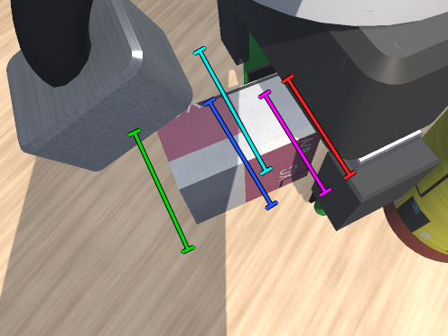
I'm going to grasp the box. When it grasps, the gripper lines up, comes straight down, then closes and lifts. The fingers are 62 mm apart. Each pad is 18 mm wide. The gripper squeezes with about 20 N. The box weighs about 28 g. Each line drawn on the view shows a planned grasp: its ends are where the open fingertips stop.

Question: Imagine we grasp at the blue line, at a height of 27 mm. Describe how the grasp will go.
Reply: It's held firmly, and lifts cleanly.
